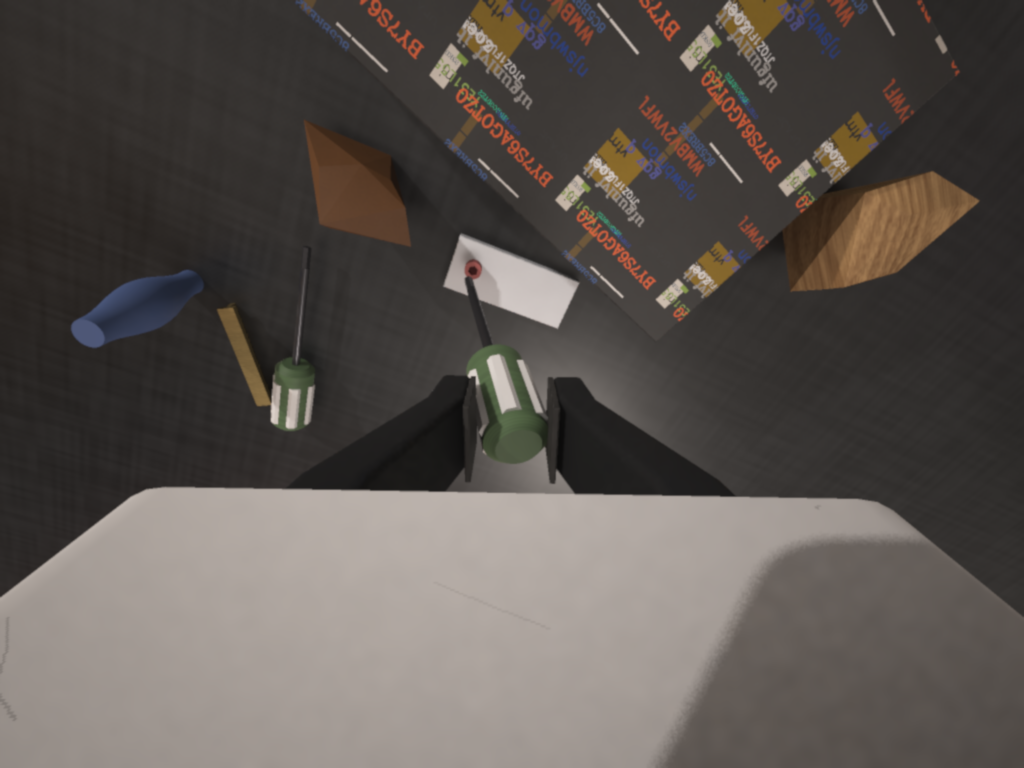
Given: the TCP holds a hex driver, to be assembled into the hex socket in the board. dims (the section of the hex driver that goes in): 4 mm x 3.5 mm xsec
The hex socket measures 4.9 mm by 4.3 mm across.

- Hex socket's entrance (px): x=472, y=270
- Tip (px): x=468, y=279
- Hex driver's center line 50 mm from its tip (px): x=486, y=341
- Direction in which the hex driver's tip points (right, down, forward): [-0.20, -0.63, 0.75]
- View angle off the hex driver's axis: 27°
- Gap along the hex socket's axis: 17.3 mm
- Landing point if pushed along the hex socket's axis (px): x=470, y=269
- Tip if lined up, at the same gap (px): x=470, y=281

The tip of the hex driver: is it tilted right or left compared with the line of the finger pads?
Left

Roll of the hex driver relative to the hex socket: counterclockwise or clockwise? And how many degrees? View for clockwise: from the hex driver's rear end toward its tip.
Can't tell exactly from this view: somewhere between 3° clockwise and 26° counterclockwise. I'd look again from closer, or from another side.

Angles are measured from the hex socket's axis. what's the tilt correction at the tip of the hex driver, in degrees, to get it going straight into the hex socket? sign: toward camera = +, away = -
-7°

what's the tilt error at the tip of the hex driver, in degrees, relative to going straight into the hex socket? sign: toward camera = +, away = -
+7°

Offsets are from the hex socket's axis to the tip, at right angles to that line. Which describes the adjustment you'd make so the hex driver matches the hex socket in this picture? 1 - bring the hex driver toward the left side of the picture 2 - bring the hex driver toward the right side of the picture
2

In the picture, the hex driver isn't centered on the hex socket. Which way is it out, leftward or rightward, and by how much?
Leftward, 1.3 mm

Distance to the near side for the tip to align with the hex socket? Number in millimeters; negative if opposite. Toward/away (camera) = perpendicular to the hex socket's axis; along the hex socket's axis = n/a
-0.5
